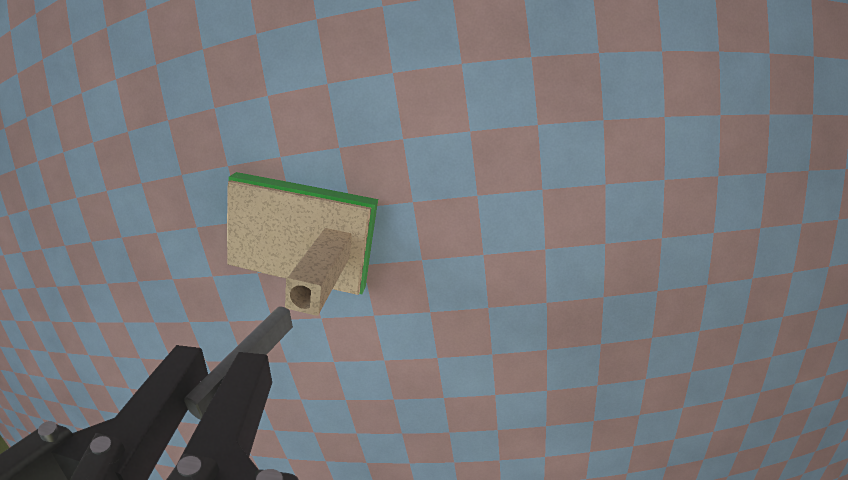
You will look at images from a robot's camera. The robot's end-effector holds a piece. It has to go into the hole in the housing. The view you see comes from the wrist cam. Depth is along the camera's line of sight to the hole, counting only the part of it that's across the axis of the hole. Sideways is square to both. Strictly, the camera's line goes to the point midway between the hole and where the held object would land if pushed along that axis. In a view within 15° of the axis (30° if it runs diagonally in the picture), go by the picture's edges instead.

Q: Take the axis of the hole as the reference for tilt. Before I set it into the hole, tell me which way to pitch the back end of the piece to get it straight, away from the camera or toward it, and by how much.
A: Toward the camera by 13°
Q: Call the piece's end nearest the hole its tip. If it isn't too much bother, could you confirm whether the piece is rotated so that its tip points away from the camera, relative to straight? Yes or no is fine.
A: No
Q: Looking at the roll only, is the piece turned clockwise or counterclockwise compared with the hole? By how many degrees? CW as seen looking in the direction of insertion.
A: 9° counterclockwise
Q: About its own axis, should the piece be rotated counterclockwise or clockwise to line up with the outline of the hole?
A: clockwise
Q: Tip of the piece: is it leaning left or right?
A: Right.
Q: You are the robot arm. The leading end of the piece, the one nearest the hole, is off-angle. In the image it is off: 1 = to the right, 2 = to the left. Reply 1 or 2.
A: 1
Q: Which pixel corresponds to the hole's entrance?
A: (302, 297)
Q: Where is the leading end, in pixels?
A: (286, 316)
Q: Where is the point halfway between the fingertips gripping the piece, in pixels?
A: (222, 364)
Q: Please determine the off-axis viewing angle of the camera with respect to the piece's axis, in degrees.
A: 54
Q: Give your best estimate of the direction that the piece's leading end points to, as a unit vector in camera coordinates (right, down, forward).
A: [0.37, -0.45, 0.81]
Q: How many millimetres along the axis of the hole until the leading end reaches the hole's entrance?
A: 11.1 mm
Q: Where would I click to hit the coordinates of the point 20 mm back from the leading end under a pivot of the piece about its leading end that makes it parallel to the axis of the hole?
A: (259, 359)
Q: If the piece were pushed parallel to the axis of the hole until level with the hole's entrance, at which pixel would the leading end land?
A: (298, 296)
